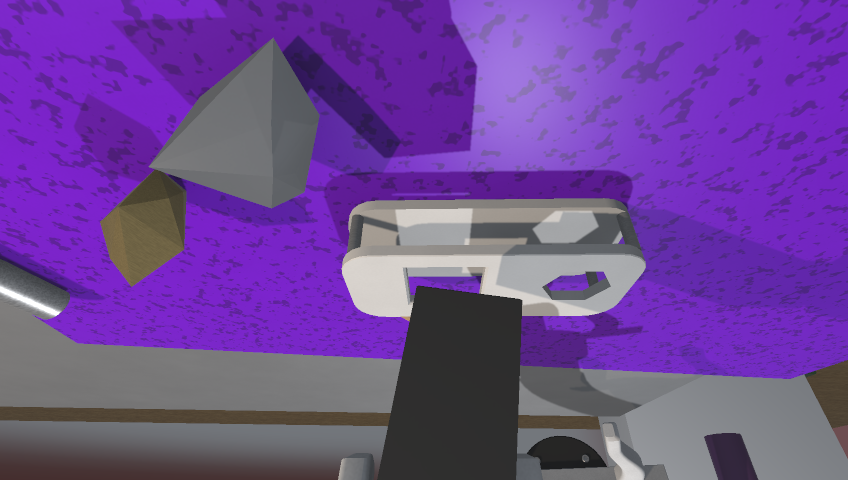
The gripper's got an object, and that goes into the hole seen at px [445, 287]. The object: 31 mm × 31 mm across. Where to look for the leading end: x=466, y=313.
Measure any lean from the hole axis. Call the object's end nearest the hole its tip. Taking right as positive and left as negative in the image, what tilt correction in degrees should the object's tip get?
-9°

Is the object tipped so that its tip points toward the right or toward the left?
Its tip points toward the right.

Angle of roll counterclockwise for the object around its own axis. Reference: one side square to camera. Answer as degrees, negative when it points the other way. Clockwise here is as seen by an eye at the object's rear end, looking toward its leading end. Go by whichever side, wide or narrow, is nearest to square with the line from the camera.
0
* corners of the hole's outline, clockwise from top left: x=405, y=268, x=486, y=268, x=479, y=303, x=410, y=304

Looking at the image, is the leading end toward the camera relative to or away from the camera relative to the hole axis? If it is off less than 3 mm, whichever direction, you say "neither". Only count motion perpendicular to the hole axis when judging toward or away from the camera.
toward

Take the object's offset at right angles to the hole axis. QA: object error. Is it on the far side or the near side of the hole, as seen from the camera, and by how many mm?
Near side, 32 mm
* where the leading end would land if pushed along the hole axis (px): x=462, y=245

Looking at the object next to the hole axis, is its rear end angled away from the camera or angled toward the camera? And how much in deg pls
toward, 1 degree
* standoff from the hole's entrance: 2.7 cm
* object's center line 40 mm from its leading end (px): x=449, y=449

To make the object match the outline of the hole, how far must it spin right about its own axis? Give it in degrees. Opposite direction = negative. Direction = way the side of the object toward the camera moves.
0
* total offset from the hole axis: 3.3 cm
